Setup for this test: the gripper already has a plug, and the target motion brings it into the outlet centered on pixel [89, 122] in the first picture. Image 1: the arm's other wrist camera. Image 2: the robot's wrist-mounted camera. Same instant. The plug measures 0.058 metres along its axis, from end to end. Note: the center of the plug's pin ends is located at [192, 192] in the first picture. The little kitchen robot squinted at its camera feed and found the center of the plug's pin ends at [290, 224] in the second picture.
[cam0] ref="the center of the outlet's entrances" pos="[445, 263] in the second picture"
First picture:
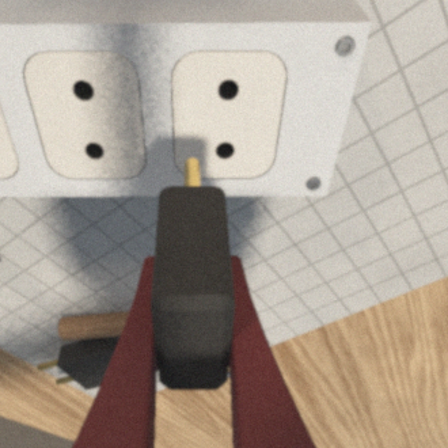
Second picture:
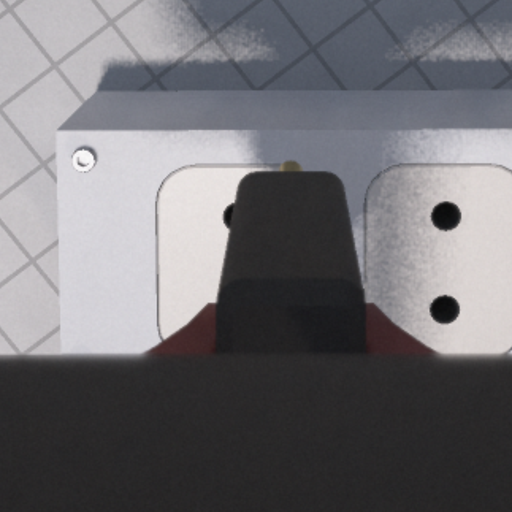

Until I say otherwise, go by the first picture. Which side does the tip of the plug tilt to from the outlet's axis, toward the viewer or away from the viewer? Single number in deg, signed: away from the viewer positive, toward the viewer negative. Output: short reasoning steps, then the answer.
Tip at [192, 192]
50 mm back along its center line: [193, 326]
If it were straight, that would be at [190, 326]
The difference has a component of 0.9 px toward the viewer
At about 2.84 px/mm, that's 0.9 / 2.84 = 0.3 mm
Its rear end leans asin(0.3 / 50) = 0° that way
So: 0
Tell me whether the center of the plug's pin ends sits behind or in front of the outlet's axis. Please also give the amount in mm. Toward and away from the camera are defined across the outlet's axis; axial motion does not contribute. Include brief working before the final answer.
The first picture: tip at [192, 192], outlet at [89, 122]
The second picture: tip at [290, 224], outlet at [445, 263]
Let g be the gap along the axis, d the offset away from the first picture's camera, and s the offset to the right in the first picture
s ≈ 33.0 mm
In the first picture it looks 7.2 mm out along the axis: 0.5 g + 0.84 d - 0.19 s = 7.2
In the second picture it looks -16.1 mm out along the axis: 0.45 g - 0.71 d - 0.54 s = -16.1
Solving: g = 15.0 mm, d = 7.1 mm
So: 7.1 mm behind
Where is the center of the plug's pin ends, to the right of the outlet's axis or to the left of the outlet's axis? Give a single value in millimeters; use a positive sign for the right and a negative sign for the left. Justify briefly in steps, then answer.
Tip at [192, 192], outlet at [89, 122]
Gap along the axis ≈ 15.1 mm
Pushed straight in, it lands at [192, 163]
Its miss has a component of 108.2 px to the right
Scale that way ≈ 3.28 px/mm
Offset = 108.2 / 3.28 = 33.0 mm
So: 33.0
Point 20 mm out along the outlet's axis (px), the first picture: [77, 159]
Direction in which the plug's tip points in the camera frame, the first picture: [0.00, -0.73, 0.68]
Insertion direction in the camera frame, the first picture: [0.01, -0.74, 0.67]
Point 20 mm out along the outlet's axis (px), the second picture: [468, 314]
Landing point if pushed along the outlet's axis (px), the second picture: [290, 193]
